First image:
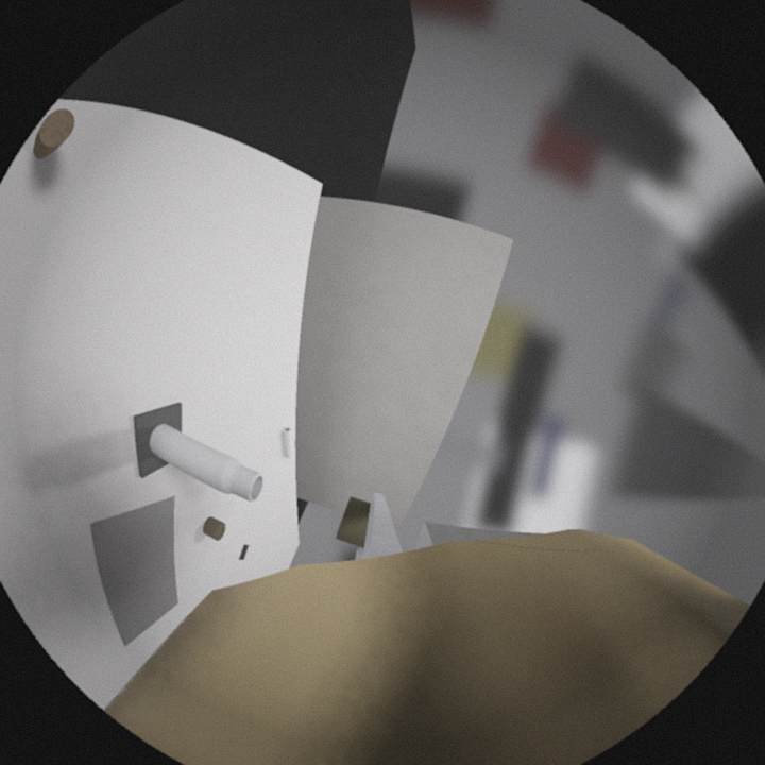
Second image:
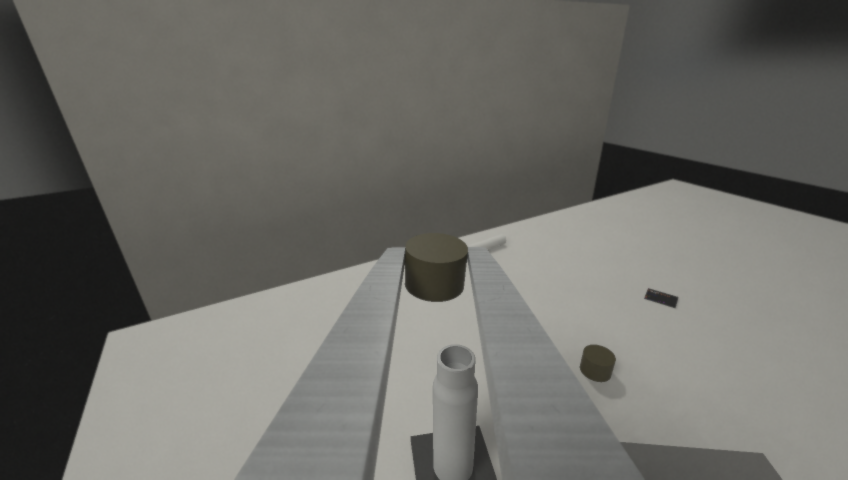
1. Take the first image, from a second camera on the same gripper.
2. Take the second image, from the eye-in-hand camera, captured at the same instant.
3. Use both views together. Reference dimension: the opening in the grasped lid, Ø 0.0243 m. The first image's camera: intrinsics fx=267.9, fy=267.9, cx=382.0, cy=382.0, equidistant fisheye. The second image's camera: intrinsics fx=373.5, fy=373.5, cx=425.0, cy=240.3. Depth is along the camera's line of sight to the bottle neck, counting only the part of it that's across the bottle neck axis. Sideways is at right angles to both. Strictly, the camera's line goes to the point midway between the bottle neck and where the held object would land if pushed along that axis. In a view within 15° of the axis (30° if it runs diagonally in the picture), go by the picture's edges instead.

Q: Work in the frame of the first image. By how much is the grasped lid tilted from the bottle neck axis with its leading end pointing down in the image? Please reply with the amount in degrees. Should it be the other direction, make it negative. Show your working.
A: Leading end at (343, 517)
10 mm back along its center line: (359, 523)
If it were straight, that would be at (360, 522)
The difference has a component of 1.0 px down in the image
At about 1.68 px/mm, that's 1.0 / 1.68 = 0.6 mm
Its rear end leans asin(0.6 / 10) = 3° that way, so its leading end points up in the image
So: -3
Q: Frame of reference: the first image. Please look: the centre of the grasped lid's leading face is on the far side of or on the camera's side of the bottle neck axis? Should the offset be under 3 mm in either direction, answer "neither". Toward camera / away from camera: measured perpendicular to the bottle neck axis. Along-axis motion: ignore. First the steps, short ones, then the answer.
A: The first image: leading end at (343, 517), bottle neck at (257, 487)
The second image: leading end at (434, 284), bottle neck at (456, 357)
Let g be the gap along the axis, d the offset away from the first image's camera, and s the offset downward in the first image
s ≈ -0.4 mm
In the first image it looks 50.9 mm out along the axis: 0.93 g + 0.37 d = 50.9
In the second image it looks -10.7 mm across the axis (right is positive): 0.41 d + 0.91 s = -10.7
Solving: g = 64.8 mm, d = -25.2 mm
So: Camera's side
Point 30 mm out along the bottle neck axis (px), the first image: (295, 502)
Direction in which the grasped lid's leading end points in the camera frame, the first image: [-0.95, -0.31, 0.05]
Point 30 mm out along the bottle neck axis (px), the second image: (457, 315)
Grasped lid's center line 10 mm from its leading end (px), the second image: (435, 265)
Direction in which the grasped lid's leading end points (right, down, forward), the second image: [-0.04, 0.89, 0.46]
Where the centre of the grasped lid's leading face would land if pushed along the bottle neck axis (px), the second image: (435, 386)
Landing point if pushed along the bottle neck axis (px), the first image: (243, 481)
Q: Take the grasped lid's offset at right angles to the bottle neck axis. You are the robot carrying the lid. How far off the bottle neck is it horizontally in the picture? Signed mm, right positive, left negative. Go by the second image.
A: -11.5 mm
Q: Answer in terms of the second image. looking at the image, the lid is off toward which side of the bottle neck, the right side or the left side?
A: the left side
